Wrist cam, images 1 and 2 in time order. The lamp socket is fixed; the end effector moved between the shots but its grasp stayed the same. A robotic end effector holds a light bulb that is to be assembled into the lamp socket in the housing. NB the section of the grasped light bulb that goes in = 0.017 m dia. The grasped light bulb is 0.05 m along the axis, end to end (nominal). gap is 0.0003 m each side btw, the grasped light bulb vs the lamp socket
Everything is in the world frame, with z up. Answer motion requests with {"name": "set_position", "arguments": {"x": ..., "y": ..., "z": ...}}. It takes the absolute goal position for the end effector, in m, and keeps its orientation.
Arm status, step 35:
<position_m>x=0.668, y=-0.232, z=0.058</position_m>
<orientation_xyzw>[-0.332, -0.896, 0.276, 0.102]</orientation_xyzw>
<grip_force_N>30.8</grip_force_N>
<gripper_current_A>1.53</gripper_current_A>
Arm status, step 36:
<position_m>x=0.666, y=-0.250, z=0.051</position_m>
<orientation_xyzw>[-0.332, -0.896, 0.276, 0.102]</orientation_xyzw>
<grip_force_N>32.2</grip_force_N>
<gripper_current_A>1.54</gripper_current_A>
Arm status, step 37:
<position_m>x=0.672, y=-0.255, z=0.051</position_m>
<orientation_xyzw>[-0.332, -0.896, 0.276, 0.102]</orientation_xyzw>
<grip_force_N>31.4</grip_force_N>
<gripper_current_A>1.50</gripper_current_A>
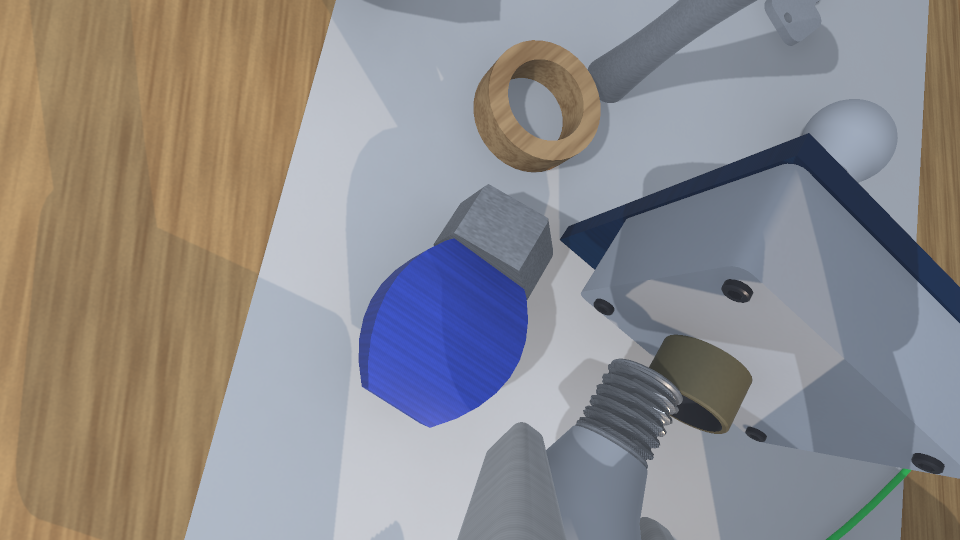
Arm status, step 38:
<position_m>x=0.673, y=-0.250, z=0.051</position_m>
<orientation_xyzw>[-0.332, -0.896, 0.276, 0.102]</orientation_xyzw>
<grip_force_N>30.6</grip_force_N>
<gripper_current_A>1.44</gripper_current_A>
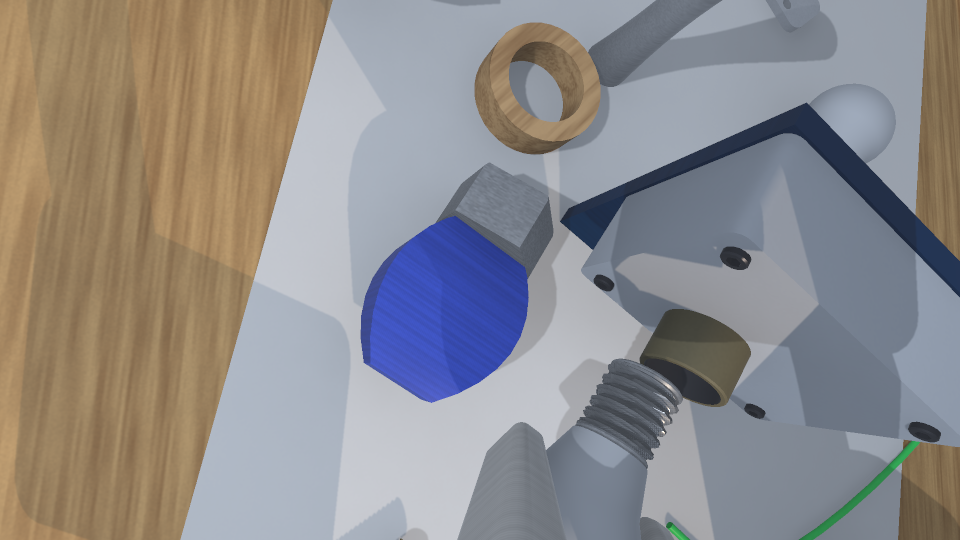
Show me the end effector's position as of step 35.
x=0.668, y=-0.232, z=0.058
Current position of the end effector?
x=0.673, y=-0.250, z=0.051
